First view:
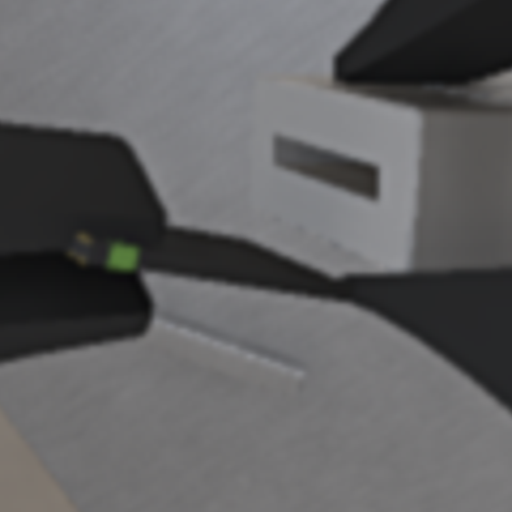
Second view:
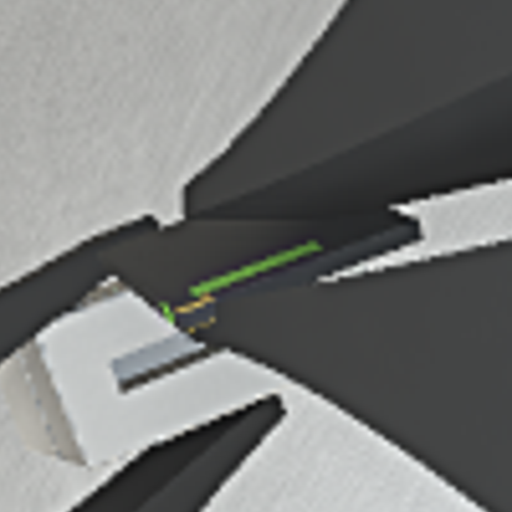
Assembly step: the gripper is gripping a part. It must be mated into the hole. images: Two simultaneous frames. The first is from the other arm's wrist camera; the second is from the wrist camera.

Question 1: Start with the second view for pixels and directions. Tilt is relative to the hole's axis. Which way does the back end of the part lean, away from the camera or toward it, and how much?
Toward the camera, 3.1 degrees.
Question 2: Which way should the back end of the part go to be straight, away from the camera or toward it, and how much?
Away from the camera, 3.1 degrees.
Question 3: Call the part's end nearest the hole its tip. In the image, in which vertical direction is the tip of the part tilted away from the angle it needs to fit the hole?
Up
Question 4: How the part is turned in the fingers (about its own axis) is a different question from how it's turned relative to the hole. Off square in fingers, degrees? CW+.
-20.2°
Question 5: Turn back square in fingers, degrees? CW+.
+20.2°
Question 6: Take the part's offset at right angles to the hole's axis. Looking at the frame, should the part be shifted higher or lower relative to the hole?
Lower
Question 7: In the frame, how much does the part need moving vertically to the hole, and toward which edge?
12.7 mm, toward the bottom edge
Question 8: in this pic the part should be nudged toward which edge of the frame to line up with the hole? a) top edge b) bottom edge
b
